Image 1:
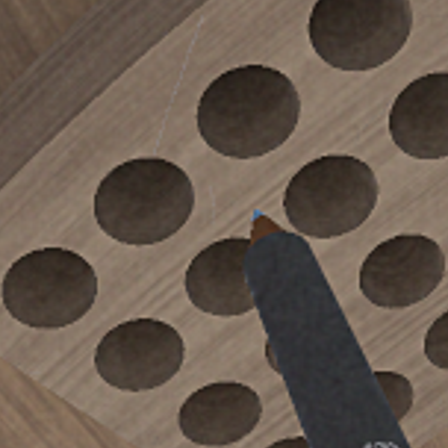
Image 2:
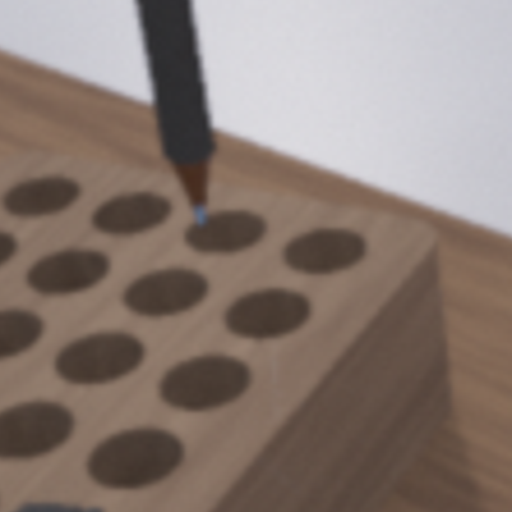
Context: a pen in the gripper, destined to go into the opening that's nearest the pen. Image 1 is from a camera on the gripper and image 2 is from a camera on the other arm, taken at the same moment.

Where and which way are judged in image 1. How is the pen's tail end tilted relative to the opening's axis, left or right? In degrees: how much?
right, 1°
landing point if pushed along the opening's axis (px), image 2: (231, 374)
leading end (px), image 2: (201, 221)
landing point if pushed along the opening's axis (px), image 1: (218, 113)

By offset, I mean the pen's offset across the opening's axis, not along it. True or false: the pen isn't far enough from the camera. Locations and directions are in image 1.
True

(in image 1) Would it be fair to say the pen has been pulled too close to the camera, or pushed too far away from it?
pulled
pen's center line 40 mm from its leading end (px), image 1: (342, 410)
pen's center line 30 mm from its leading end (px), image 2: (171, 46)
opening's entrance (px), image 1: (248, 112)
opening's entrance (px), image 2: (204, 382)

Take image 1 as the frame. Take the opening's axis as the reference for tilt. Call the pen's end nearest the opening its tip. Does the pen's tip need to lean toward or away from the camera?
It needs to lean toward the camera.
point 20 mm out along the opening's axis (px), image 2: (183, 278)
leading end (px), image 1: (256, 212)
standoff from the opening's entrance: 29.0 mm
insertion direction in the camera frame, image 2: [0.09, 0.78, 0.62]
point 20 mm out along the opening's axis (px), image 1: (276, 176)

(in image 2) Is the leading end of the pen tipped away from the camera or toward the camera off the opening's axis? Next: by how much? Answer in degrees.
away, 4°

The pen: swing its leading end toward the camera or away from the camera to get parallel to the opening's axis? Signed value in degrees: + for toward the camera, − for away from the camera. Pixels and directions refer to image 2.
+4
